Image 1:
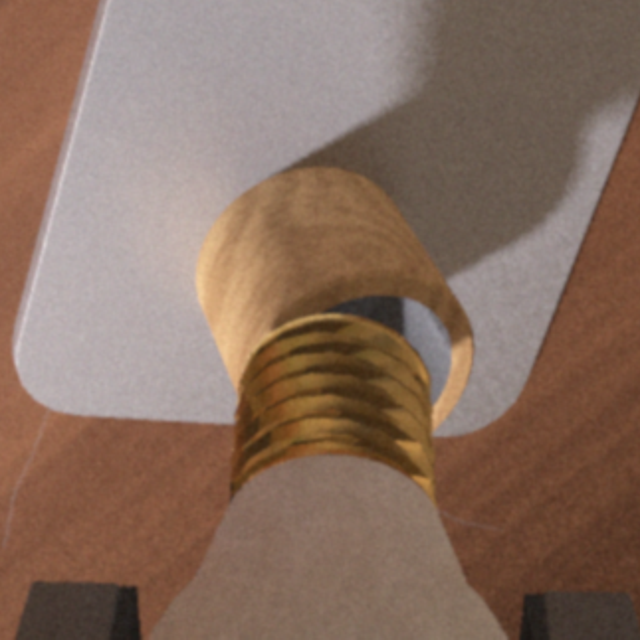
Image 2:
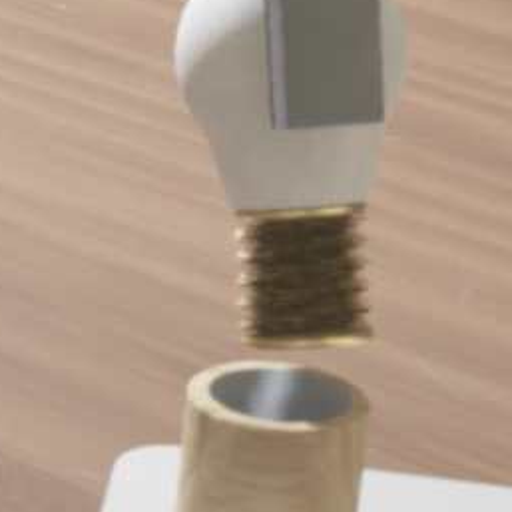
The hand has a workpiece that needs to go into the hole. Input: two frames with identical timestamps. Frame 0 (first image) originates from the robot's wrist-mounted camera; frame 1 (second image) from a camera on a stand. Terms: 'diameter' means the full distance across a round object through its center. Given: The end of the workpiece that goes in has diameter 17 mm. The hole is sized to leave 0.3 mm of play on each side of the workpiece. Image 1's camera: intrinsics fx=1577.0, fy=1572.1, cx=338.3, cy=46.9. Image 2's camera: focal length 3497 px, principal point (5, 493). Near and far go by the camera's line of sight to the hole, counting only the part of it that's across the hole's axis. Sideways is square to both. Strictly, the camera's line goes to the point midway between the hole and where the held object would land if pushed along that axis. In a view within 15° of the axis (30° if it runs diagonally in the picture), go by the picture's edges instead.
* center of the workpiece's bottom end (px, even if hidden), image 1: (334, 382)
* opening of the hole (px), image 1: (362, 376)
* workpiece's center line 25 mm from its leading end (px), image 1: (330, 617)
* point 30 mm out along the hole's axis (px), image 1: (486, 610)
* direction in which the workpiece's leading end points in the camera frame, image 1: [0.01, -0.51, 0.86]
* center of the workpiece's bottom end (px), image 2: (308, 343)
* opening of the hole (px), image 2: (279, 395)
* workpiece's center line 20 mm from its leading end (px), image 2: (298, 179)
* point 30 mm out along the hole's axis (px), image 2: (306, 161)
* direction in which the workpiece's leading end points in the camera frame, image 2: [0.07, 0.99, 0.12]
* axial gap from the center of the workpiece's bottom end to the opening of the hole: 0.5 cm
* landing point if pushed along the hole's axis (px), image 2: (303, 381)
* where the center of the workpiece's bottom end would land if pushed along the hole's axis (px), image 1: (317, 348)
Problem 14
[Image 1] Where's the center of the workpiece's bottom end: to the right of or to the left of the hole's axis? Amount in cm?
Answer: left, 0.2 cm
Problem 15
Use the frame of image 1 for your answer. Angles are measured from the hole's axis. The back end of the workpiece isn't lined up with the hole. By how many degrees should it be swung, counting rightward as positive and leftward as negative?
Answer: +19°
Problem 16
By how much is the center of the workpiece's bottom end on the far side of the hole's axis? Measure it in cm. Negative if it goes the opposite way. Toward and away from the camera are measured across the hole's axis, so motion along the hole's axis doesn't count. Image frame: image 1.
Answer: -0.5
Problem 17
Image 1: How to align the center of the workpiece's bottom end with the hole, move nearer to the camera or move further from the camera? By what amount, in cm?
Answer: further, 0.5 cm
